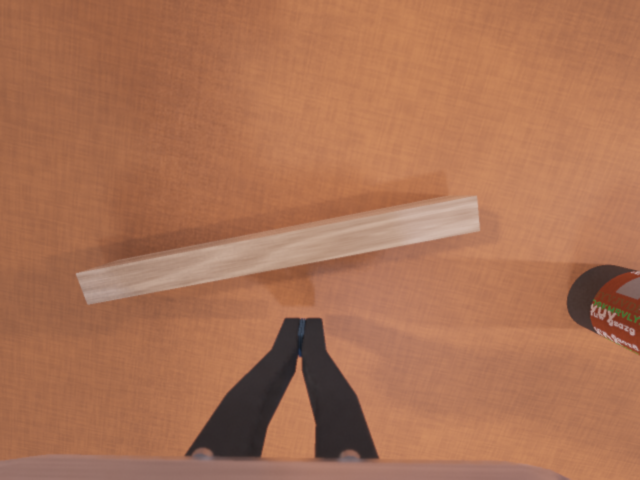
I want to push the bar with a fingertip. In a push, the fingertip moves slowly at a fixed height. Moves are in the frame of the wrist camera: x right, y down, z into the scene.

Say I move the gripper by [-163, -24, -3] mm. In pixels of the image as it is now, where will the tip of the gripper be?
[18, 288]

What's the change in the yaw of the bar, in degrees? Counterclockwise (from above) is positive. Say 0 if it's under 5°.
0

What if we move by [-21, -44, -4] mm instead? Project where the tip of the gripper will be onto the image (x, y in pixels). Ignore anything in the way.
[265, 253]

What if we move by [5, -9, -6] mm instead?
[311, 316]
